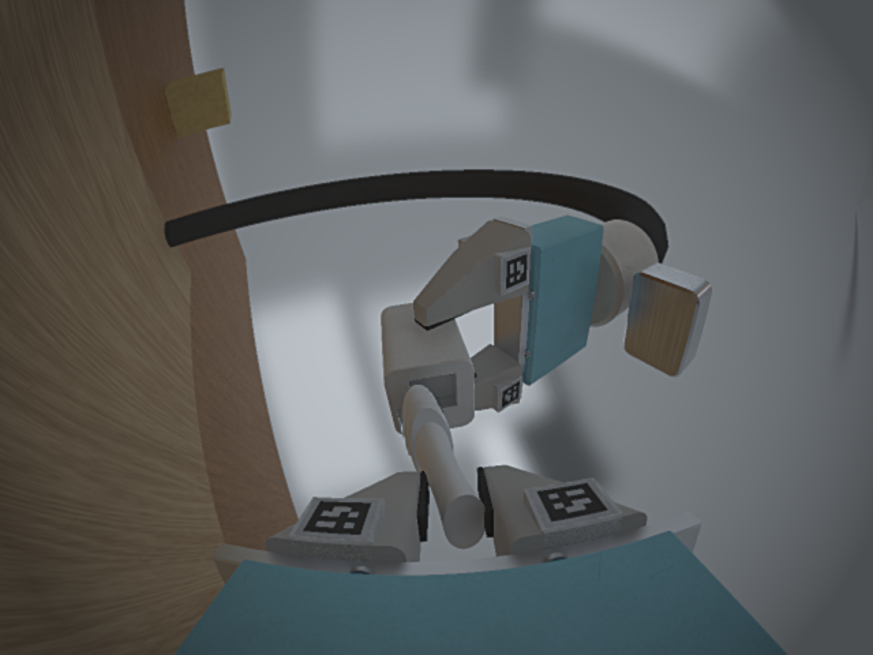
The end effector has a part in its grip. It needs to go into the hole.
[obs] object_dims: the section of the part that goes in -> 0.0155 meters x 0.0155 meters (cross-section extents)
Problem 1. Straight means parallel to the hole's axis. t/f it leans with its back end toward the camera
true
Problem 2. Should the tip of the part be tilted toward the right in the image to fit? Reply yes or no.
yes
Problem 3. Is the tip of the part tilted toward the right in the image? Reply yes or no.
no
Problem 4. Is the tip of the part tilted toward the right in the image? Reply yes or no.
no
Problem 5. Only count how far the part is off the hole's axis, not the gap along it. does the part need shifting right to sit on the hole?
yes
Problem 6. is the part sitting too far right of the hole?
no
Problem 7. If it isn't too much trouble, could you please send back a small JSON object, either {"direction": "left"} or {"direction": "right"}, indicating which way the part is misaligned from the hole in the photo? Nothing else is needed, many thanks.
{"direction": "left"}
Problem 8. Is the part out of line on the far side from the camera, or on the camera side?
On the far side from the camera, 9.4 mm.
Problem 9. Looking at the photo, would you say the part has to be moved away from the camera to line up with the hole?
No
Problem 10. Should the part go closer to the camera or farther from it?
Closer
